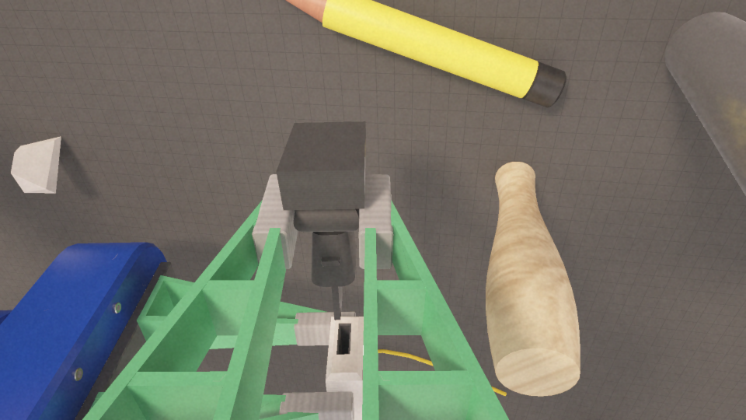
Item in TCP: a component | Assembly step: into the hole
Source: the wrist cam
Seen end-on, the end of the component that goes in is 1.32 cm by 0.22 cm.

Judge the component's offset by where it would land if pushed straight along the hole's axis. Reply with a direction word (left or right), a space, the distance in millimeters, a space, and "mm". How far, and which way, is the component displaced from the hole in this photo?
left 1.3 mm
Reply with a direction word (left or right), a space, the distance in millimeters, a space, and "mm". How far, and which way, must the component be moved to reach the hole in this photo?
right 1.3 mm
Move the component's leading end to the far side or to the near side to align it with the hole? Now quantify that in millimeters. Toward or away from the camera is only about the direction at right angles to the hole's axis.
far side, 10.6 mm
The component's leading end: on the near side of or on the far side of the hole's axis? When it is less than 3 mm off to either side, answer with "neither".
near side
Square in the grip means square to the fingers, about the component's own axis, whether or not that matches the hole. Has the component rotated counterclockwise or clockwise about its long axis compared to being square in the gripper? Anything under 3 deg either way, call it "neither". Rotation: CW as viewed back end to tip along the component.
neither
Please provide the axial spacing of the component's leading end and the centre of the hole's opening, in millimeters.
29.9 mm
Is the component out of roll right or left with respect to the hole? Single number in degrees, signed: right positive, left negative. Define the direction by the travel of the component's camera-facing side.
0
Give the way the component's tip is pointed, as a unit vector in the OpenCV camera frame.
[0.02, 0.85, 0.53]
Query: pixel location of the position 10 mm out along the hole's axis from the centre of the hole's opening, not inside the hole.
[343, 322]
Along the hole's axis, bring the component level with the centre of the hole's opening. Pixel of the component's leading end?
[342, 359]
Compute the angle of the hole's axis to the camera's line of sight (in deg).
40 deg
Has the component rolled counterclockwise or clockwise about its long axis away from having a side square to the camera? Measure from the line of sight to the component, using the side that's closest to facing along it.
clockwise
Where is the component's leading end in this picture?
[338, 307]
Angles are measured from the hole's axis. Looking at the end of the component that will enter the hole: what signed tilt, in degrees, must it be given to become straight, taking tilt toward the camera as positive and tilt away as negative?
-3°
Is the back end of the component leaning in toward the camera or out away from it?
away
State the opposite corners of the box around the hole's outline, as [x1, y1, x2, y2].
[338, 324, 349, 353]
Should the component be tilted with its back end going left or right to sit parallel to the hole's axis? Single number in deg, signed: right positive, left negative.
0
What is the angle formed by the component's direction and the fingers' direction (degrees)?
96 deg
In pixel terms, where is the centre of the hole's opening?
[344, 338]
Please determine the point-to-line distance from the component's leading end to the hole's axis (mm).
10.7 mm
